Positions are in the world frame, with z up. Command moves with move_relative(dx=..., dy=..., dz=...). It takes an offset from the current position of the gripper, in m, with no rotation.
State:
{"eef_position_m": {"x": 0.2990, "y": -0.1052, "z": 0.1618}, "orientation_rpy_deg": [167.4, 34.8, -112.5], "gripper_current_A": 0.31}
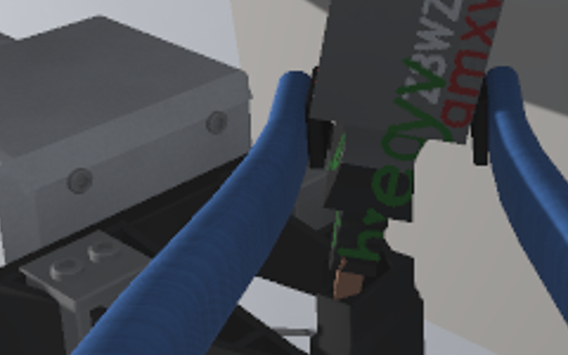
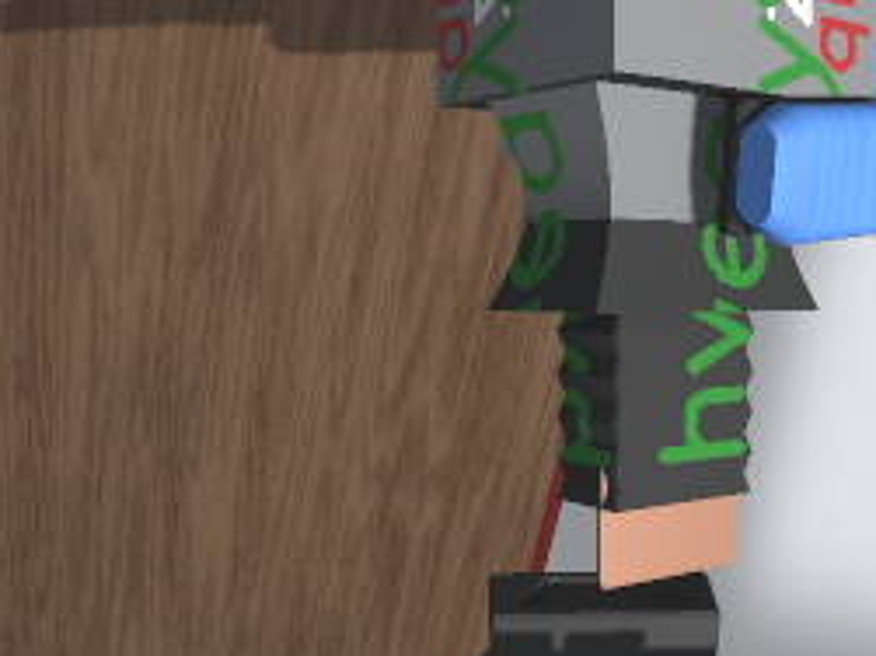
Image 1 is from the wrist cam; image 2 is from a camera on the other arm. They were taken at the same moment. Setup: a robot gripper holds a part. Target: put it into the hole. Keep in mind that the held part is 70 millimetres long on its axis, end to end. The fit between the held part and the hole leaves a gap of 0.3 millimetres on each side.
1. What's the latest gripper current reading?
0.31 A
